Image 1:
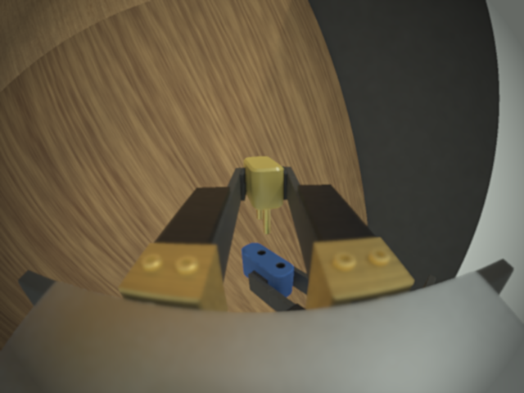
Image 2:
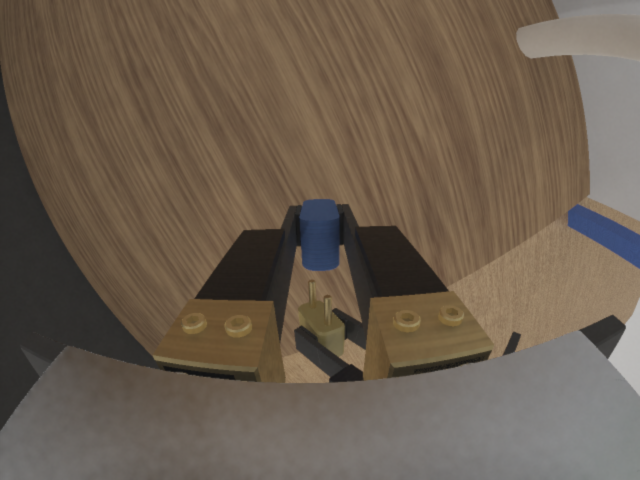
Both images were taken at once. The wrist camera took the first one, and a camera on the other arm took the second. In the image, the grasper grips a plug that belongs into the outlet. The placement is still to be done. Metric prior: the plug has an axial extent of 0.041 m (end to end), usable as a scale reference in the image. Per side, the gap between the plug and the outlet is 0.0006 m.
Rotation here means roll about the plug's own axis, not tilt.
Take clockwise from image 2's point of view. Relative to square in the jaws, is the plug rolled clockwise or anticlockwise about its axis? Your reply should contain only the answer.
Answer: Clockwise
